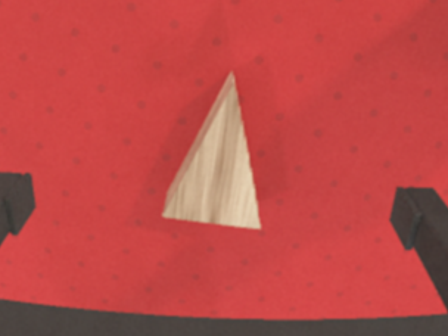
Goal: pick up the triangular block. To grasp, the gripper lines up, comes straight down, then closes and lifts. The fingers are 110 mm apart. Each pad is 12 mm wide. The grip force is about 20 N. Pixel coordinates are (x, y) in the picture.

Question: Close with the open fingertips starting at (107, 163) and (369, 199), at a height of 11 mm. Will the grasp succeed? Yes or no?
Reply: Yes
